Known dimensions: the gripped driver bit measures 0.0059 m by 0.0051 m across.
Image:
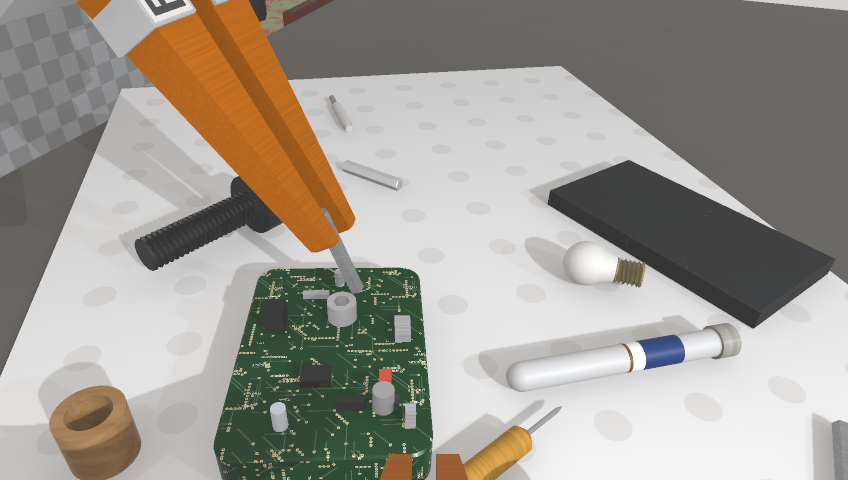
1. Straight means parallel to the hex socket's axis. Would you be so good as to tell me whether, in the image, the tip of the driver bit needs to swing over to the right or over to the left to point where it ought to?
It needs to swing 16.2° over to the left.

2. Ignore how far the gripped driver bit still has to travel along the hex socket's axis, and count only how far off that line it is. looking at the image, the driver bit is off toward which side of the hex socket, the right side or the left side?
the right side

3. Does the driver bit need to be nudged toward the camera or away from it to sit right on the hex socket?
Toward it

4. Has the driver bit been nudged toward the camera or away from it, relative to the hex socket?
Away from it

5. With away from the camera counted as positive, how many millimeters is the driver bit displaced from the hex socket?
6 mm

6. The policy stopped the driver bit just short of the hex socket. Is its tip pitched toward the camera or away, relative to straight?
Its tip is pitched away from the camera.

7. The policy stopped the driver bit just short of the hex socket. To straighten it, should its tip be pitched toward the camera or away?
Its tip should be pitched toward the camera.
